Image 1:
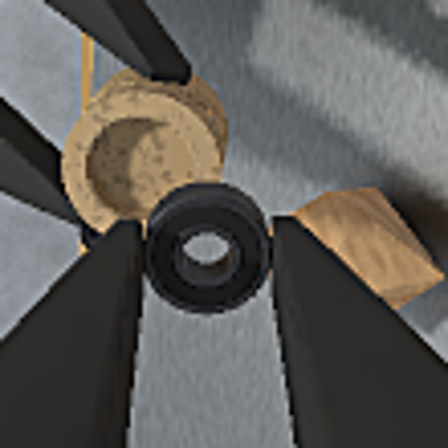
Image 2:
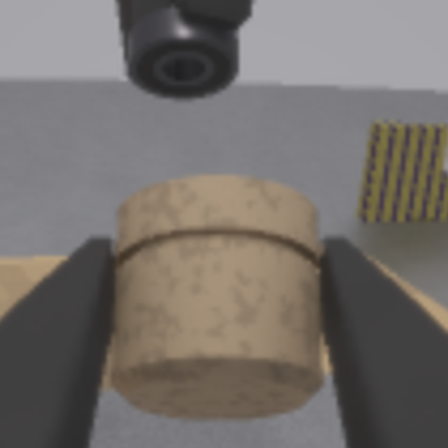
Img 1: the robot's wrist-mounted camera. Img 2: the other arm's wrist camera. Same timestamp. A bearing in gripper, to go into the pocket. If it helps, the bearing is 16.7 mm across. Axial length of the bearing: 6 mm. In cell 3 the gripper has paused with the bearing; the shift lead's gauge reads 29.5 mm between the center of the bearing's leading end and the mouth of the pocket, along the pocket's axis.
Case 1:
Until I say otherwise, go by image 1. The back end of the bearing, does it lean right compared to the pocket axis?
yes
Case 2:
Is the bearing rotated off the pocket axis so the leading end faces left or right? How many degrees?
4° left
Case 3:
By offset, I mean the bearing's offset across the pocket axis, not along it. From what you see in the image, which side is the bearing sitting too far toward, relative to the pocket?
The right
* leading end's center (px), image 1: (206, 240)
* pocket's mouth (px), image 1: (140, 170)
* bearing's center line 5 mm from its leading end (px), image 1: (206, 254)
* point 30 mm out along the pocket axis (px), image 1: (112, 239)
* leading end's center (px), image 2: (183, 69)
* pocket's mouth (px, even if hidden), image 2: (217, 218)
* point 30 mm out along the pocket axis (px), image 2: (217, 23)
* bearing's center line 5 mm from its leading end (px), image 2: (183, 42)
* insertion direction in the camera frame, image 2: [0.00, 0.93, -0.37]
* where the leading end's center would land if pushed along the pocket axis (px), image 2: (181, 251)
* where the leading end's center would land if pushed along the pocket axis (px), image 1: (219, 171)
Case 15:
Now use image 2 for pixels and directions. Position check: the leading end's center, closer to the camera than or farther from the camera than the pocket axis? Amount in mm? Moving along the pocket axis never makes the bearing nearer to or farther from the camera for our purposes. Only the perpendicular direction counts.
11.6 mm farther
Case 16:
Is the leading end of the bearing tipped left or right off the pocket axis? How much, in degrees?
2° right
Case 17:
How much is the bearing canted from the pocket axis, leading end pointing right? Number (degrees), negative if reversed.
2
